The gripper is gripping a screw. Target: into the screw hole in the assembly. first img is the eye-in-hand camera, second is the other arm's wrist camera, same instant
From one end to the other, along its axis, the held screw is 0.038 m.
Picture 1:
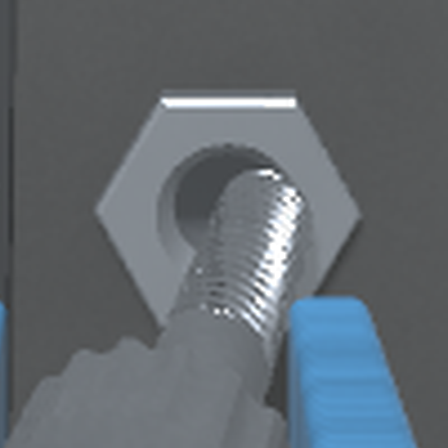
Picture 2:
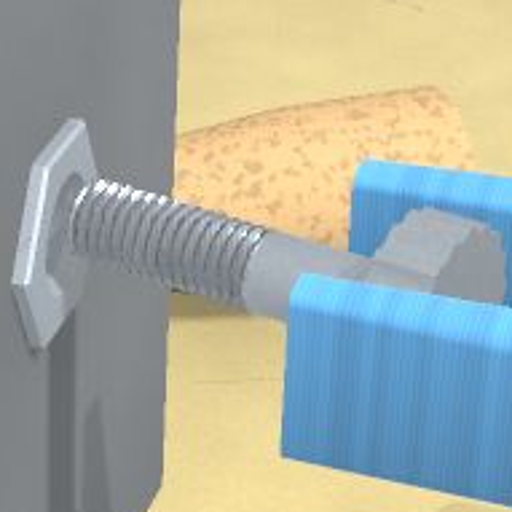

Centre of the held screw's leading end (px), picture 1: (265, 216)
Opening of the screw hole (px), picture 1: (228, 216)
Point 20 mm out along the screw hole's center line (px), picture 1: (244, 379)
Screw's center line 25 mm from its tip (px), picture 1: (192, 421)
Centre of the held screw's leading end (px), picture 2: (87, 217)
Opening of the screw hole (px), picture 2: (66, 234)
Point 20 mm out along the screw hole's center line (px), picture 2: (275, 269)
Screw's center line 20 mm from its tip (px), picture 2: (273, 274)
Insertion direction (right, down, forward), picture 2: [-0.95, -0.17, 0.28]
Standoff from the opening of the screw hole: 1.1 mm
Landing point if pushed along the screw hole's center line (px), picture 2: (76, 215)
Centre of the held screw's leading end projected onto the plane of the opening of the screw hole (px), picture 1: (264, 209)

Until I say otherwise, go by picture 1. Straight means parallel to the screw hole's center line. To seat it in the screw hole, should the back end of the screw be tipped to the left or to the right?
right

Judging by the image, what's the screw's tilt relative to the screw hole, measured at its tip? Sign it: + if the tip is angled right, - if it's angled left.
15°

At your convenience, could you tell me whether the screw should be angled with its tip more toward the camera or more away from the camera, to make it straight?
Toward

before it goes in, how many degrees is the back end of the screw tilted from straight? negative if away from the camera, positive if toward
+2°

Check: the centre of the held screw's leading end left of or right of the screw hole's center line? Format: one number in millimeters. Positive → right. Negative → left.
3.0

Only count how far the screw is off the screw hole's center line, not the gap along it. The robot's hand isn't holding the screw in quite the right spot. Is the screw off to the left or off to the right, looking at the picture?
It's off to the right.

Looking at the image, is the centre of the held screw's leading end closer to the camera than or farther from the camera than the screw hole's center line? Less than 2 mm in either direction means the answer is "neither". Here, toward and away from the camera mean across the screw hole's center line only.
neither
